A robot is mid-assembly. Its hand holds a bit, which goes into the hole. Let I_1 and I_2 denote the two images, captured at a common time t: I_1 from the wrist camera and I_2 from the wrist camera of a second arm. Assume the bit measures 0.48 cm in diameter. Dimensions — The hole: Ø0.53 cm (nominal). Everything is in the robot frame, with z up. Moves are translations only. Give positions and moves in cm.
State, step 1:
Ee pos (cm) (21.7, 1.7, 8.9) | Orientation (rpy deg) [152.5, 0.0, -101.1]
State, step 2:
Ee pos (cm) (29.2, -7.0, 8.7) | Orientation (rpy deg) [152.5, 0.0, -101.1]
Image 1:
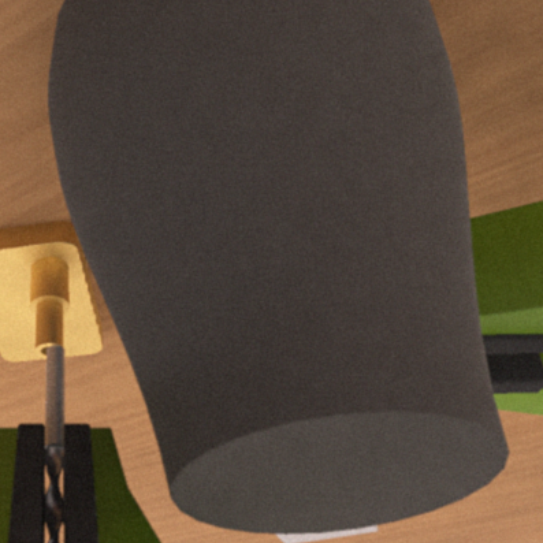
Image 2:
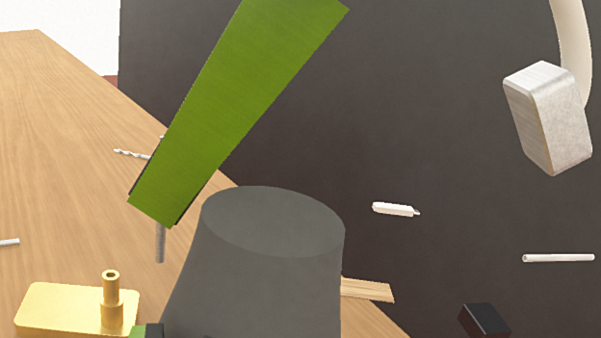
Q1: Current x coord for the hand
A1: 29.2 cm
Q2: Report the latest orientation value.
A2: [152.5, 0.0, -101.1]
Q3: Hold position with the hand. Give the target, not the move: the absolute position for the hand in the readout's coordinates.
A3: (29.2, -7.0, 8.7)
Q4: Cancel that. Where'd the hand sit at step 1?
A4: (21.7, 1.7, 8.9)
